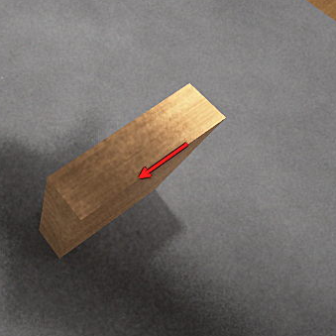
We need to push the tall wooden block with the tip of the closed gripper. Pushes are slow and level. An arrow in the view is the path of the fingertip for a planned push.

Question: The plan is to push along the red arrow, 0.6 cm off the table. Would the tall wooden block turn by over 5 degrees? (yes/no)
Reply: no
